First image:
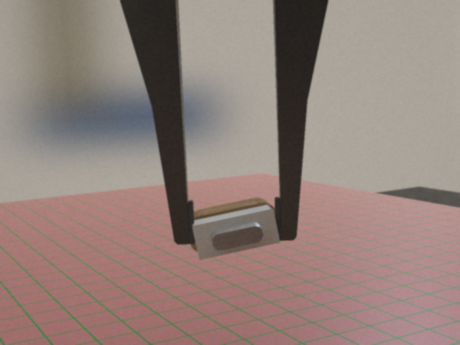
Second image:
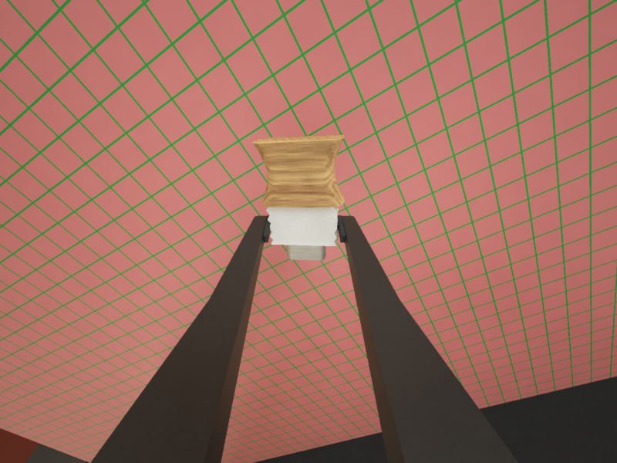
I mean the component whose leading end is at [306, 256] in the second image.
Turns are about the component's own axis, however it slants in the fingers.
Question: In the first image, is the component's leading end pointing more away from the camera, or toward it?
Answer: toward
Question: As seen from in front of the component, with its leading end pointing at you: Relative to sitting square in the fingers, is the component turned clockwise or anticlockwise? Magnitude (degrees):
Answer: 10° anticlockwise
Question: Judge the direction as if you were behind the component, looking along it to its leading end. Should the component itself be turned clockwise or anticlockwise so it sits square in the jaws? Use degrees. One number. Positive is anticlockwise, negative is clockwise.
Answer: 10
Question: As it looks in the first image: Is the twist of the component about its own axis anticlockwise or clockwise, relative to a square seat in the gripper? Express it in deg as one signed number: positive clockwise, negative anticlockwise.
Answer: -10
